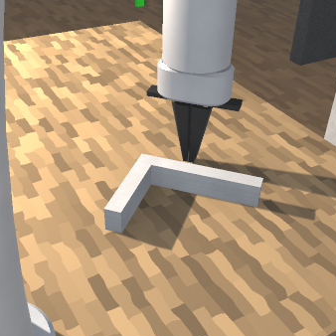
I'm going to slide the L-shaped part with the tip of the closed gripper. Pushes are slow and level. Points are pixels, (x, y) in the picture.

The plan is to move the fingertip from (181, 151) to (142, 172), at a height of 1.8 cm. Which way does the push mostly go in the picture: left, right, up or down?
left

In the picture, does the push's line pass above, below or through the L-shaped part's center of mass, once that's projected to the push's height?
Above it

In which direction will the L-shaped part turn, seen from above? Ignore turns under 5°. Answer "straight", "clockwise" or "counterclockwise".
counterclockwise
